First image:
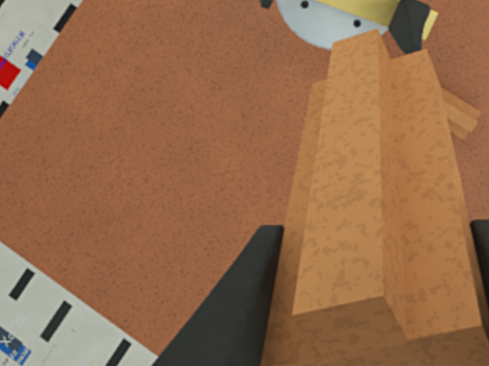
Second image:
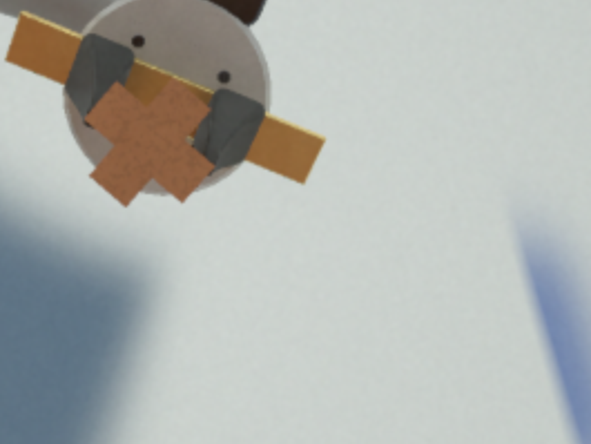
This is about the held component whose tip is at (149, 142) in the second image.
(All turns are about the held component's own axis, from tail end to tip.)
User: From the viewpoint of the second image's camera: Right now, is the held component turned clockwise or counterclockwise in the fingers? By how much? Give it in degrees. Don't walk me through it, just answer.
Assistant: Clockwise, 18°

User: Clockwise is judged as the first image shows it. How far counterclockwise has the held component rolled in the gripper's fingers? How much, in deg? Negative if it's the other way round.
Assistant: 18

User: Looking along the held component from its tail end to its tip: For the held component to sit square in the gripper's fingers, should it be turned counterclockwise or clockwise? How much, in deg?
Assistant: Clockwise, 18°

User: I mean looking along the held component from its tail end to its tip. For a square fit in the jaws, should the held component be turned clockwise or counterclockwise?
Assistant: Clockwise
